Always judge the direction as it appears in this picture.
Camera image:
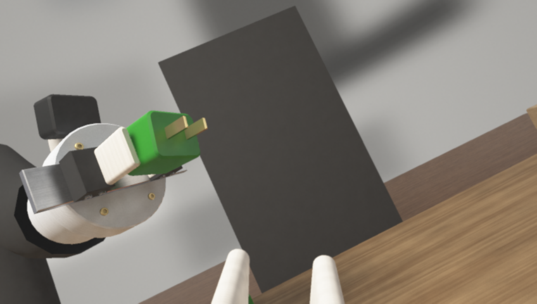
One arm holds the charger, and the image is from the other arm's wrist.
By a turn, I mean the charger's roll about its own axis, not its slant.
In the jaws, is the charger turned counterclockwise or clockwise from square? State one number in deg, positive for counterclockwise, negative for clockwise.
-9
